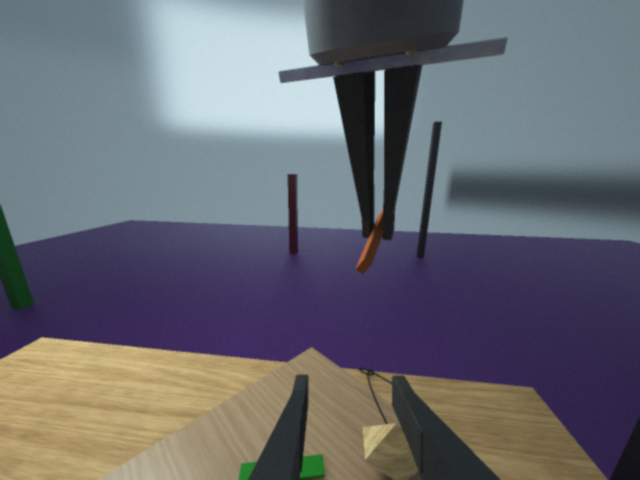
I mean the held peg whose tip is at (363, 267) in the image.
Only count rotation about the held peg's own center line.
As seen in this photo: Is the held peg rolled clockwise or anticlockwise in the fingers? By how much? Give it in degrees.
Clockwise, 32 degrees
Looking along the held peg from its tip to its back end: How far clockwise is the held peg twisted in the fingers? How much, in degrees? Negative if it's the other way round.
32
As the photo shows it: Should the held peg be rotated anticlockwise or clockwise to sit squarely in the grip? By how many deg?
Anticlockwise, 32 degrees
